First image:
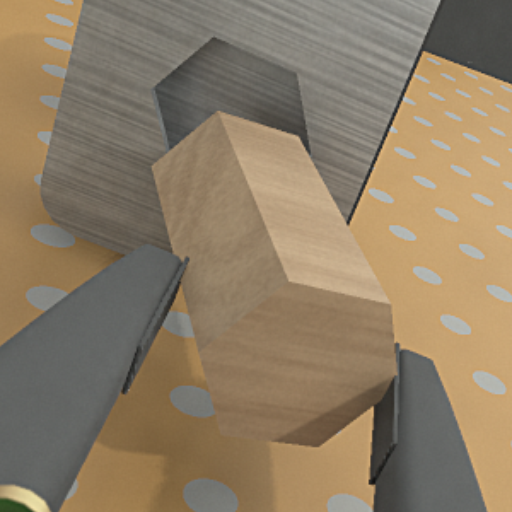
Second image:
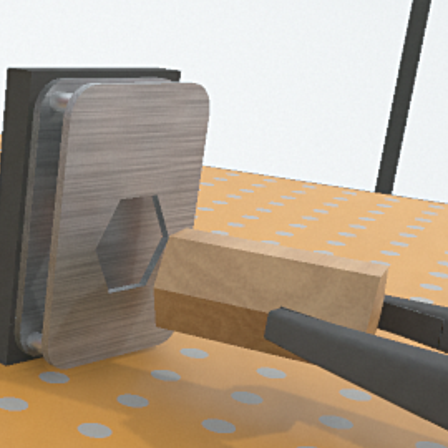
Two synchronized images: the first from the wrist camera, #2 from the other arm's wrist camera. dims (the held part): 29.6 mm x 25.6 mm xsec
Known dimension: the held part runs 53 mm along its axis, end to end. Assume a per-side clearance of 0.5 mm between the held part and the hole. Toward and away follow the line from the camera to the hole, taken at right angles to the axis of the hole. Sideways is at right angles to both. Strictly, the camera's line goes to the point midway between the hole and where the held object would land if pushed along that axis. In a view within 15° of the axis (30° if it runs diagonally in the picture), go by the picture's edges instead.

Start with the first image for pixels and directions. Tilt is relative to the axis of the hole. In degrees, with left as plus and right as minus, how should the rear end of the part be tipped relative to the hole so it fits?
+21°

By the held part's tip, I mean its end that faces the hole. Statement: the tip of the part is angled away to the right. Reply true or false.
false

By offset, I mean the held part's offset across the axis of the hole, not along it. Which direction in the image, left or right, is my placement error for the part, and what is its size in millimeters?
Right, 5.7 mm

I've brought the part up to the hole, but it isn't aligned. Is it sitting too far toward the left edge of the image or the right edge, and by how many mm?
The right edge, 5.7 mm

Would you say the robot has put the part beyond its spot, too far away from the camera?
Yes

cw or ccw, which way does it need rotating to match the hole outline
ccw

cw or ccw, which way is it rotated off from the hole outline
cw
